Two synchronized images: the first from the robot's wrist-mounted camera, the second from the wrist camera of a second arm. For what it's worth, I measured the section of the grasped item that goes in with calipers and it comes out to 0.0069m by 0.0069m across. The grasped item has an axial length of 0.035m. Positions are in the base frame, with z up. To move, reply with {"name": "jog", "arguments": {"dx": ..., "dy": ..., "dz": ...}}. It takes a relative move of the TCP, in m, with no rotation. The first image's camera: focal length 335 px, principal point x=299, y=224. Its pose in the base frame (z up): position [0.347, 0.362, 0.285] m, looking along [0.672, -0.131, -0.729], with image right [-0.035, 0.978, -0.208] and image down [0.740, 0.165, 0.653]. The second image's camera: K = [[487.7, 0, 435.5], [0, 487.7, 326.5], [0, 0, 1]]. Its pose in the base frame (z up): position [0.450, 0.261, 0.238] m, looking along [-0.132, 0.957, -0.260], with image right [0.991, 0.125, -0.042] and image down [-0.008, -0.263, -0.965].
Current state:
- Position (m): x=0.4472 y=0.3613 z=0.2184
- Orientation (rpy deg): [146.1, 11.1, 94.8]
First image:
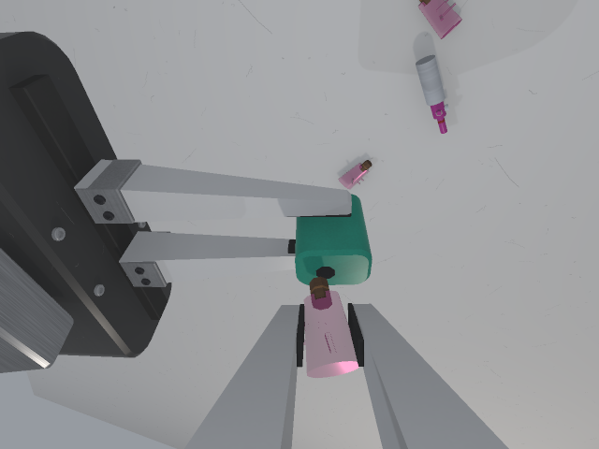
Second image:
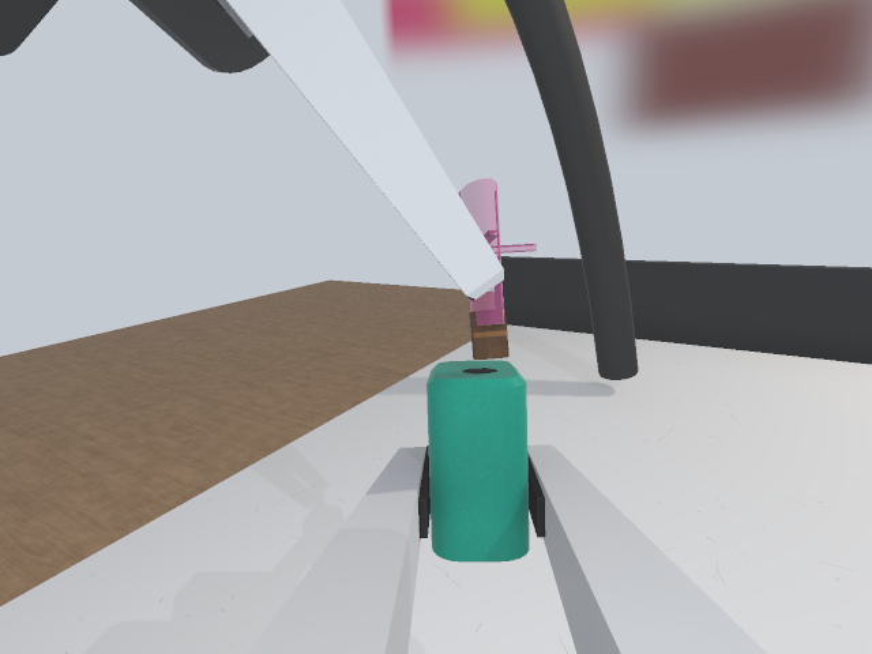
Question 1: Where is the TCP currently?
x=0.4472 y=0.3613 z=0.2184
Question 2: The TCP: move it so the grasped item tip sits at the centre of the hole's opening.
{"name": "jog", "arguments": {"dx": -0.0025, "dy": 0.0019, "dz": -0.0034}}
